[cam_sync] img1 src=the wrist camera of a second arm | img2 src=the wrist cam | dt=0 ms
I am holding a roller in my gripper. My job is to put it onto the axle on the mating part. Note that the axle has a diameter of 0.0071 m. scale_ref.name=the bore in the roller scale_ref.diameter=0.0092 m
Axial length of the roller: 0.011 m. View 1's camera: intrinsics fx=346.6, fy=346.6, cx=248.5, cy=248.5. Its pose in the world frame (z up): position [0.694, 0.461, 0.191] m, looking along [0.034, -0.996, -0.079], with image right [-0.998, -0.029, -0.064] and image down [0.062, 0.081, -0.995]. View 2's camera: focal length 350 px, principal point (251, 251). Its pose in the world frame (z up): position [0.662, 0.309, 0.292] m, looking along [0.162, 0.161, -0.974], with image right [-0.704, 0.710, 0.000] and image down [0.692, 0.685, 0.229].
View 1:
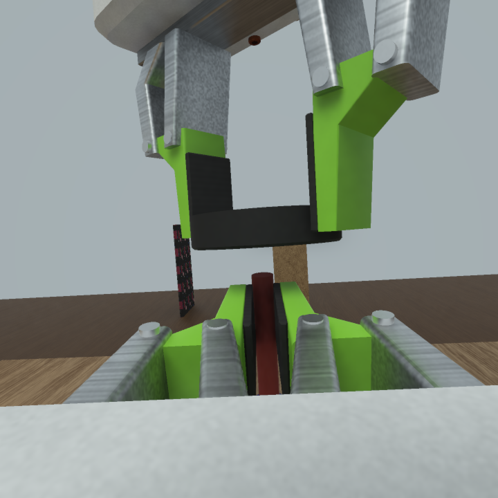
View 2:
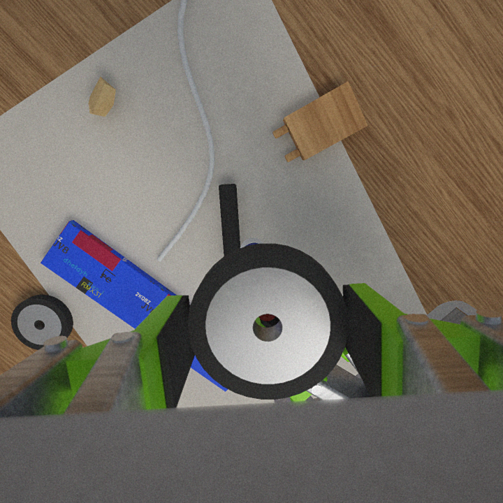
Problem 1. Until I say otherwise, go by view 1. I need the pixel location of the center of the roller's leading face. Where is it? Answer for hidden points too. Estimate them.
(266, 244)

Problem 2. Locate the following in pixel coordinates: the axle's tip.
(262, 274)

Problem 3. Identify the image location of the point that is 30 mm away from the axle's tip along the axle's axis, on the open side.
(256, 181)

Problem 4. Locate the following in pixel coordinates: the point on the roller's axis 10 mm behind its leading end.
(264, 214)

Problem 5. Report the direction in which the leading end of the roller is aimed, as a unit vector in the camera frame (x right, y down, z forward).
[0.07, 1.00, 0.04]

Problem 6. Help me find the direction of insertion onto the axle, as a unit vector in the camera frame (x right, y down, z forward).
[0.06, 0.99, 0.16]

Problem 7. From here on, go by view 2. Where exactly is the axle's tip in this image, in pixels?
(267, 312)

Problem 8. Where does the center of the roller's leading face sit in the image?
(267, 314)

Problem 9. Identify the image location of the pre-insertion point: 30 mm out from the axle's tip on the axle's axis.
(278, 360)

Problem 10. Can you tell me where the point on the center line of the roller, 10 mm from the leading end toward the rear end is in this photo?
(267, 327)

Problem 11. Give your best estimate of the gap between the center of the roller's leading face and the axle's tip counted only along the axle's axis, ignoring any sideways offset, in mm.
9.3

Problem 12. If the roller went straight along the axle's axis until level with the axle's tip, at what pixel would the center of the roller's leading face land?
(264, 303)

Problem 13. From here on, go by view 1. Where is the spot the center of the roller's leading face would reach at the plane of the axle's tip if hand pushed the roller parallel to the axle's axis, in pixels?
(267, 272)

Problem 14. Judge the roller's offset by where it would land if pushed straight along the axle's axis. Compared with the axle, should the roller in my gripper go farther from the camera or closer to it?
It should go closer to the camera.

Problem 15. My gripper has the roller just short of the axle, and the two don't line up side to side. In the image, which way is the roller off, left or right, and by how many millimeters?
Right, 1.9 mm

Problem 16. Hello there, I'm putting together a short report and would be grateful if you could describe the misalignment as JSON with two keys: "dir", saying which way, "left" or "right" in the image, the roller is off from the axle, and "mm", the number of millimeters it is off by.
{"dir": "right", "mm": 1.9}

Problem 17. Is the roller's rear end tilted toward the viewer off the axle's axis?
no

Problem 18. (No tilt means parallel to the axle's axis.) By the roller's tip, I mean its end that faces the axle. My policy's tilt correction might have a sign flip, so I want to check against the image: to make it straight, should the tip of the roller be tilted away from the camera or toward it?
The tip should be tilted away from the camera.
